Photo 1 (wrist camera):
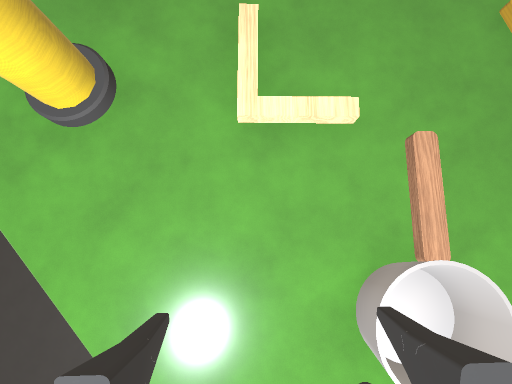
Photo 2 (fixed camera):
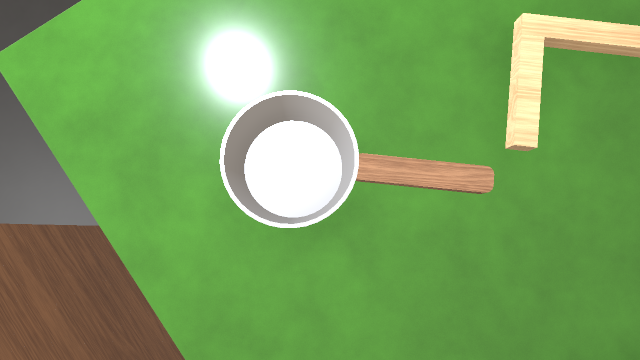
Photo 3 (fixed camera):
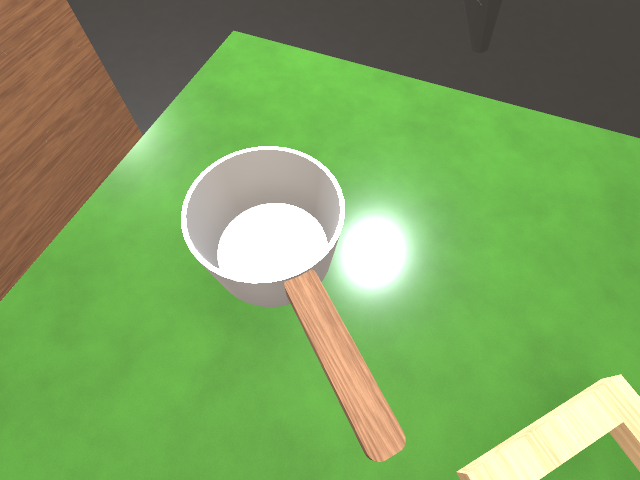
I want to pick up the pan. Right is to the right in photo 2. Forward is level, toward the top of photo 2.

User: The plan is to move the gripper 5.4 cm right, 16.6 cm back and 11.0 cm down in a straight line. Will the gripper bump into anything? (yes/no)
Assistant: no
